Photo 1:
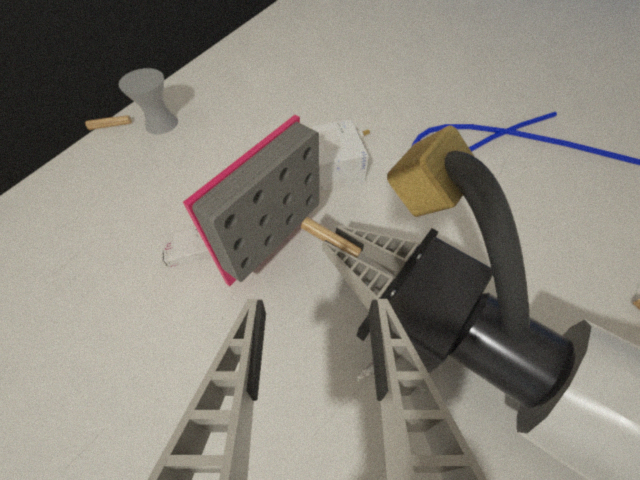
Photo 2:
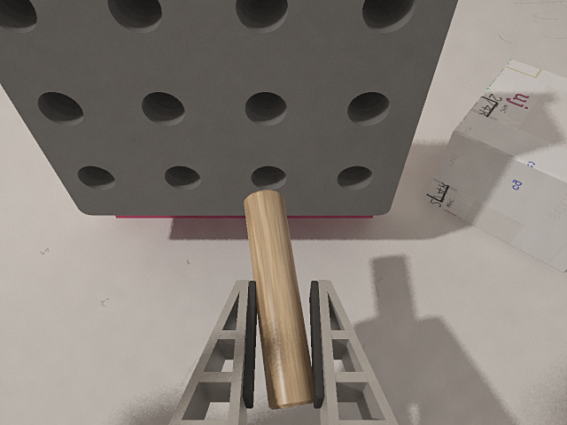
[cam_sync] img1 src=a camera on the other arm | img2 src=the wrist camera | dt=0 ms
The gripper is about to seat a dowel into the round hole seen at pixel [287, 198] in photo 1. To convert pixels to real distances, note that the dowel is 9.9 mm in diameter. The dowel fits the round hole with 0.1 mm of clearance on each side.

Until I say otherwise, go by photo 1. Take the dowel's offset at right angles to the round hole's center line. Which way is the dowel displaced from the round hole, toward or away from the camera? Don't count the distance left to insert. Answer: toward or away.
away
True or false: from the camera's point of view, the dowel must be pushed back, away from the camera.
False
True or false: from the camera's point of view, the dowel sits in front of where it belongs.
False
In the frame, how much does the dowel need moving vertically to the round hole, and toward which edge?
8 mm, toward the top edge
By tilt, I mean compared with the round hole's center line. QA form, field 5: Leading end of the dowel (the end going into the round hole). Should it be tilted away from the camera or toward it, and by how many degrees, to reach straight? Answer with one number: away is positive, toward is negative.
15°
